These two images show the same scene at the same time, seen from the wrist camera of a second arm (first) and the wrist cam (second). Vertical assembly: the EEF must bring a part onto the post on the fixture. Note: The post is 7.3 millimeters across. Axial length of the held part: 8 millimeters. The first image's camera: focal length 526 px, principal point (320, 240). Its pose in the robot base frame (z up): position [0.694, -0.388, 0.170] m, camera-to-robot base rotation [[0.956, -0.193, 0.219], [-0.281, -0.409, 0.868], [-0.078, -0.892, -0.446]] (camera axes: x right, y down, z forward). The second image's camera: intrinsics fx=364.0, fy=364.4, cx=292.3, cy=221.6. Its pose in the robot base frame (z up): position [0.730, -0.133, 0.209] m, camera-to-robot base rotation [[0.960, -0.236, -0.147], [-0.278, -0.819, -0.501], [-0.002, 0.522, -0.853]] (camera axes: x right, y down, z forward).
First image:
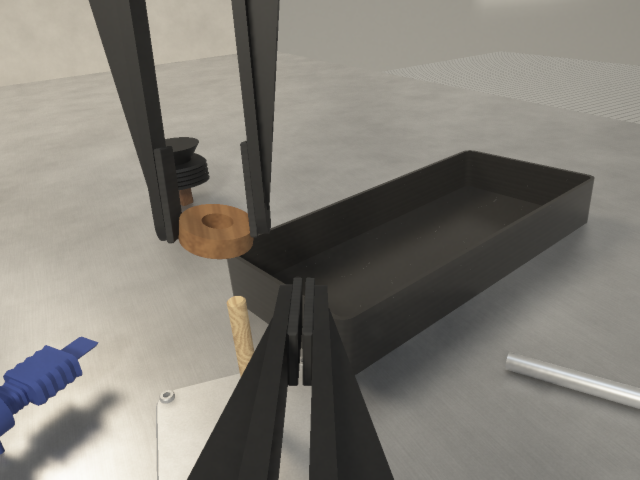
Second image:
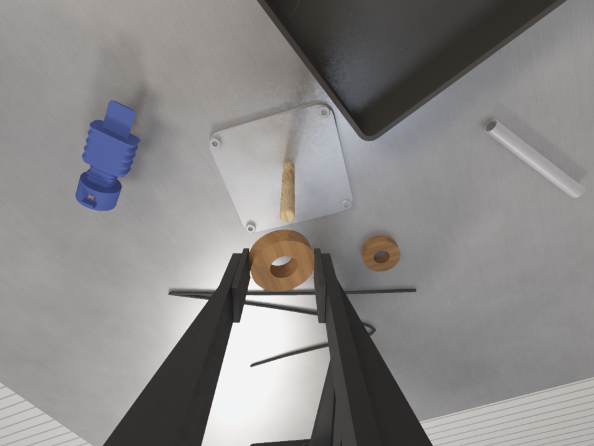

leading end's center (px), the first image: (216, 239)
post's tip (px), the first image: (235, 299)
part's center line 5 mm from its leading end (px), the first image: (217, 227)
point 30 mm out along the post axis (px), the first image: (223, 228)
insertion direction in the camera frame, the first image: [0.08, 0.89, 0.45]
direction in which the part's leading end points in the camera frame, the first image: [-0.16, 0.86, 0.49]
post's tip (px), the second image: (287, 216)
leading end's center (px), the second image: (279, 255)
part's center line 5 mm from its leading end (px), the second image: (282, 263)
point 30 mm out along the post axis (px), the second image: (286, 255)
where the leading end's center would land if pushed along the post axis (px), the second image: (281, 220)
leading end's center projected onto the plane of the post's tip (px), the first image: (228, 303)
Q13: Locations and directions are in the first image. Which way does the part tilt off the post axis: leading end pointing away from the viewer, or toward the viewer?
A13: away
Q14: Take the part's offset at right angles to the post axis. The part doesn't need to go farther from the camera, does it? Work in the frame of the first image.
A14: Yes, it does.
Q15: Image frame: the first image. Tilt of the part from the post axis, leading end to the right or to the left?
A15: left
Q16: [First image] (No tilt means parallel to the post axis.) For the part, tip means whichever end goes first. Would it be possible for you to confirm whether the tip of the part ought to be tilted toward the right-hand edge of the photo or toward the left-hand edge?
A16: It ought to be tilted toward the right-hand edge.
